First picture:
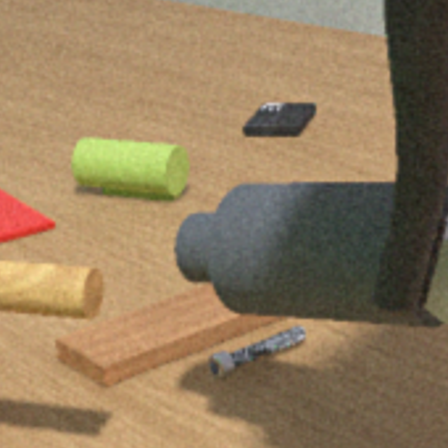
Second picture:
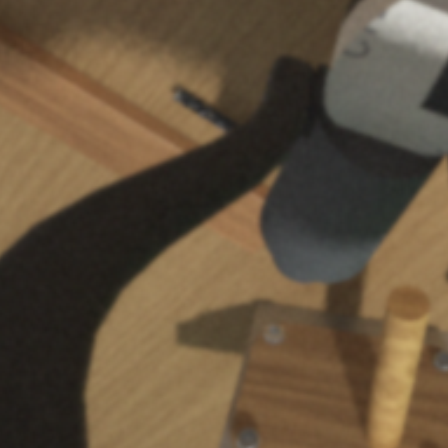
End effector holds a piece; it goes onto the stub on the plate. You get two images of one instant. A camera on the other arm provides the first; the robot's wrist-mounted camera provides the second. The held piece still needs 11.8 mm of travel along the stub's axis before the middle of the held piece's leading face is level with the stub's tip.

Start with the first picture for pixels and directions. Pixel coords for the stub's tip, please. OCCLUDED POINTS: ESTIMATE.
(93, 293)
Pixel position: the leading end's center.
(195, 247)
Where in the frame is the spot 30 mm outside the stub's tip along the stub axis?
(239, 305)
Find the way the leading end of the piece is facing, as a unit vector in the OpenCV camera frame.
[-0.71, -0.10, 0.69]
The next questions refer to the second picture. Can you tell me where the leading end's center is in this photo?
(301, 254)
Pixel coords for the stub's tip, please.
(408, 303)
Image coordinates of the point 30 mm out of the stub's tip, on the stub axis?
(425, 217)
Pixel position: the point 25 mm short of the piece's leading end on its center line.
(335, 199)
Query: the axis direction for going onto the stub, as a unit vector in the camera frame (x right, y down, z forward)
[-0.10, 0.79, 0.61]
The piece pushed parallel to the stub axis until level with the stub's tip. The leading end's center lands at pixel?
(299, 286)
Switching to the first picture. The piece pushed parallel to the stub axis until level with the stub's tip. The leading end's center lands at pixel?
(142, 244)
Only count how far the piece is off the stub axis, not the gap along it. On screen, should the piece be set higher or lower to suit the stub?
lower
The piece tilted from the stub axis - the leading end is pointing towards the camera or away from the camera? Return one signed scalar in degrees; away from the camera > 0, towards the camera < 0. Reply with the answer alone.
18
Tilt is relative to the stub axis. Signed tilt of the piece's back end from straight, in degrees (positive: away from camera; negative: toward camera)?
-18°
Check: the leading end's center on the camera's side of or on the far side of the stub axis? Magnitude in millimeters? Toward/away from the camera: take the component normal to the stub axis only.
23.9 mm to the far side
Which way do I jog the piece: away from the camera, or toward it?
toward
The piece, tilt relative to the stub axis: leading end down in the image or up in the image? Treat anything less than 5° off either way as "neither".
neither
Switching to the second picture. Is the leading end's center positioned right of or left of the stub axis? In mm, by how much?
26.2 mm left
